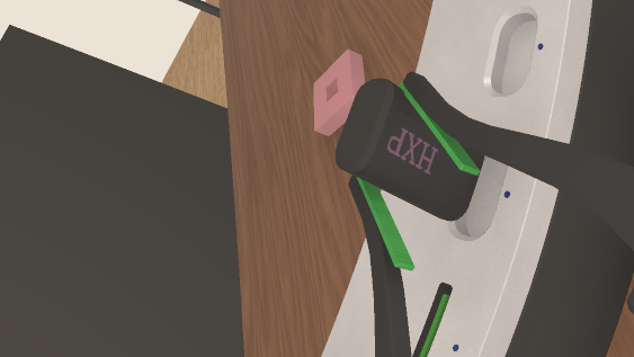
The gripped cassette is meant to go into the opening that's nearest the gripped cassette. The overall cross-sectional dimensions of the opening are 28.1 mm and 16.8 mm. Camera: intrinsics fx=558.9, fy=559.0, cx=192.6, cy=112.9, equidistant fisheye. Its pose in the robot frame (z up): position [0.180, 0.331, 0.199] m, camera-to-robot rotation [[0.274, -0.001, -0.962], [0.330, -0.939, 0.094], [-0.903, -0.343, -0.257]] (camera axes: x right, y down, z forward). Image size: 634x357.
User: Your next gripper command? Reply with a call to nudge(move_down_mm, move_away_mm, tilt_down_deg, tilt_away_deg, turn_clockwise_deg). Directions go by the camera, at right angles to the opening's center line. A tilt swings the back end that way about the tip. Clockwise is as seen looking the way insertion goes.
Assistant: nudge(0.4, -4.4, 5, 8, 0)
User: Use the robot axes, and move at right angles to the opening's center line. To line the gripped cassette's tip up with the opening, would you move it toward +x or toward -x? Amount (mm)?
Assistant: 4.3 mm +x
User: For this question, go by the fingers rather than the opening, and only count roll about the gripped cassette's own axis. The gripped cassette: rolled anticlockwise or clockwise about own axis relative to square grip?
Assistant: anticlockwise
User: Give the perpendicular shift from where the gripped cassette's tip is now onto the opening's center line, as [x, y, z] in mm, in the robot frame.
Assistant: [4.3, -1.1, 0.0]
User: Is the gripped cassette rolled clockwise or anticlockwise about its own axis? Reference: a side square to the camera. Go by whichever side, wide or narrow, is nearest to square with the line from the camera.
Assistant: anticlockwise
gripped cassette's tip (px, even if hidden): (460, 181)
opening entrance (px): (477, 189)
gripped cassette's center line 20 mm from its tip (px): (423, 158)
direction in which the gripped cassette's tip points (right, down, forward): [0.83, 0.39, 0.40]
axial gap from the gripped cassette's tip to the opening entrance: 3.6 mm
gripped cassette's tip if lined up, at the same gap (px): (469, 186)
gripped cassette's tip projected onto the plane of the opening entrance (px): (468, 184)
